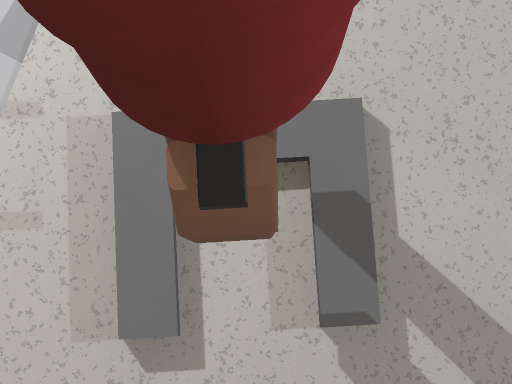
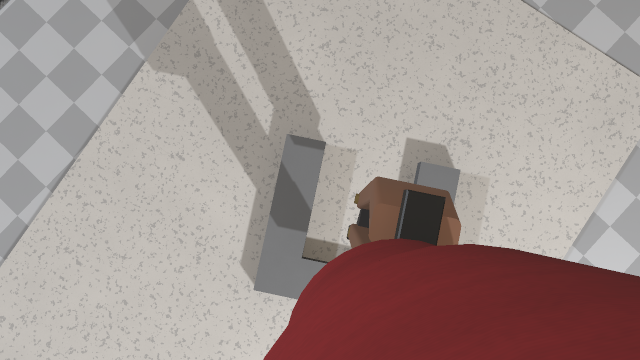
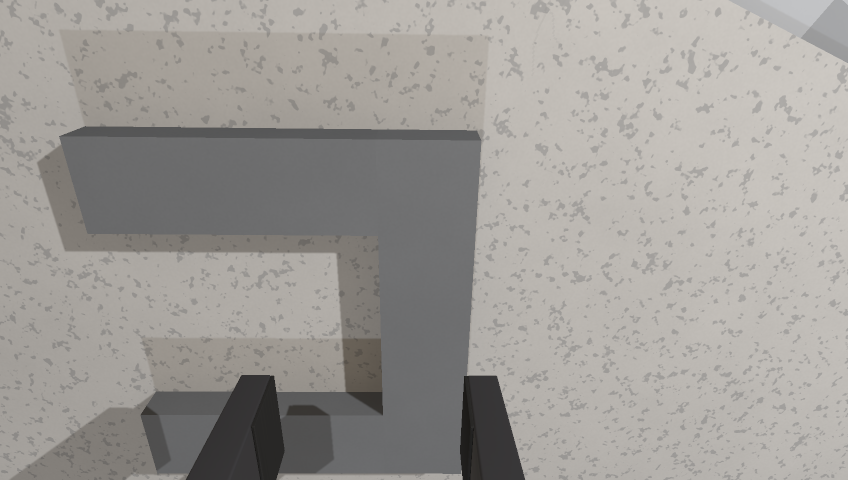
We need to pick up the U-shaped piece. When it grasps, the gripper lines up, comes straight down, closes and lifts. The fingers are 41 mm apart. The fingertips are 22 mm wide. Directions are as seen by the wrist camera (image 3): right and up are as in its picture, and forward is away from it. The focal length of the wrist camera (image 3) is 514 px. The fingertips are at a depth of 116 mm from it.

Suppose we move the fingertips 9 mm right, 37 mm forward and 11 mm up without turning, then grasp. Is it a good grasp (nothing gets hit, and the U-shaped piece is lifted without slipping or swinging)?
Yes.
